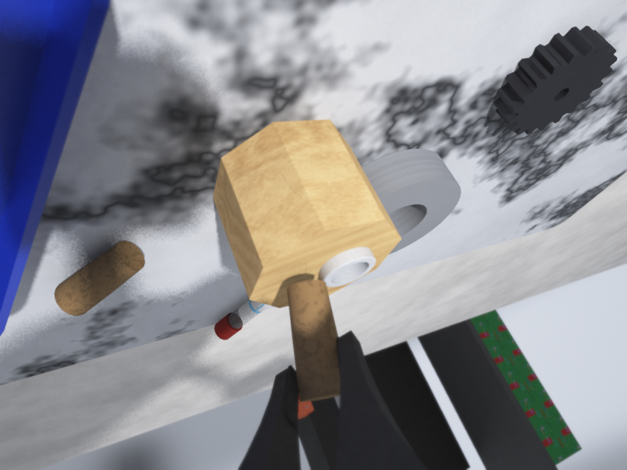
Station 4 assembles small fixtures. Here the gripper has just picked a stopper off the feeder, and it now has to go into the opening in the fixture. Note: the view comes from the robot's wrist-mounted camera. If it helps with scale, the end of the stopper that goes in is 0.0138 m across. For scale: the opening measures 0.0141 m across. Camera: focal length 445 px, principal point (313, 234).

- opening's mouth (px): (350, 273)
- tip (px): (306, 286)
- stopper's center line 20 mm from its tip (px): (317, 350)
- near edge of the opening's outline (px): (348, 266)
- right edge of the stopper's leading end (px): (325, 282)
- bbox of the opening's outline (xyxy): [331, 262, 369, 283]
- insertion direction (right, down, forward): [-0.38, -0.82, 0.43]
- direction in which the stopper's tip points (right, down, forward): [-0.17, -0.91, 0.38]
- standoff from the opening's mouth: 2 mm
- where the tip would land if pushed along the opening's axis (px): (304, 282)

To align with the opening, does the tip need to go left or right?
right

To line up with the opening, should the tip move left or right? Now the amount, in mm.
15 mm right

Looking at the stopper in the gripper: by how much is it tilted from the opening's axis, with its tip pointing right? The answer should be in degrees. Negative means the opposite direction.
13.1

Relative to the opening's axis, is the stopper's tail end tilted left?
yes

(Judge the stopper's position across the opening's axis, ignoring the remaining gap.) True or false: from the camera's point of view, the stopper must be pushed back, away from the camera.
True

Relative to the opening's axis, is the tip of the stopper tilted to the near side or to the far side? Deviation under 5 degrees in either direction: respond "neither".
neither
